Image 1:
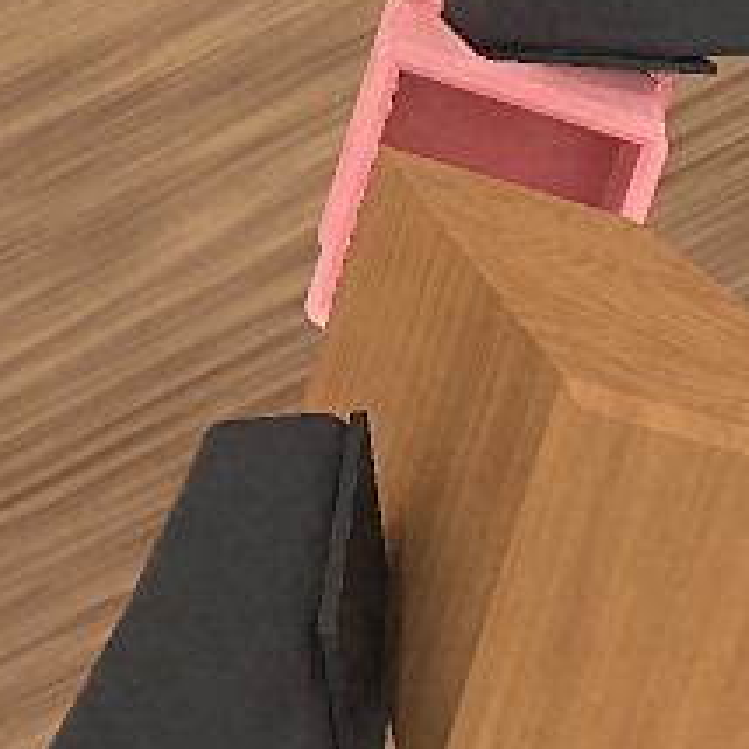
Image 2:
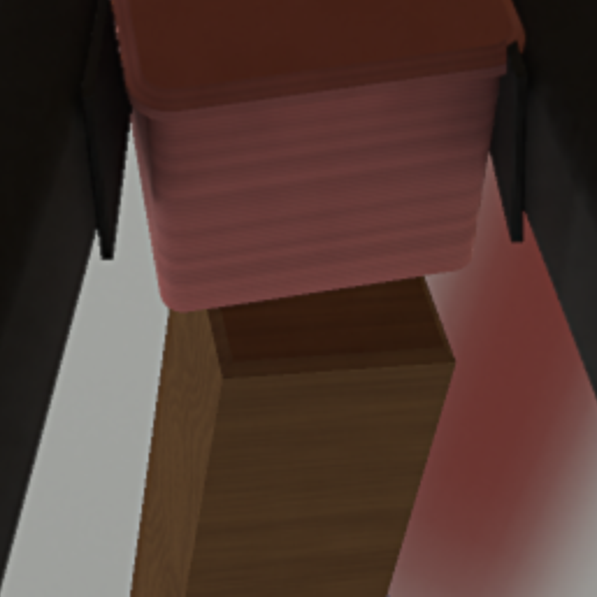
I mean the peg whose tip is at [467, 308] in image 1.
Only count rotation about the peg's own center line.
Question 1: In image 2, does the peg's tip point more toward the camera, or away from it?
toward

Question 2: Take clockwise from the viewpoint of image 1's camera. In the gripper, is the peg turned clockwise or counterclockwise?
clockwise

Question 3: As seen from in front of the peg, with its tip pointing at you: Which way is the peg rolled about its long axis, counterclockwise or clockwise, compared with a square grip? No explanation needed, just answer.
counterclockwise

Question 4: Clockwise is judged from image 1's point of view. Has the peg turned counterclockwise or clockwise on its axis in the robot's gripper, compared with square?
clockwise

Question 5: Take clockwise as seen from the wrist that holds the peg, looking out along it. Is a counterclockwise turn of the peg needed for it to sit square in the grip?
yes
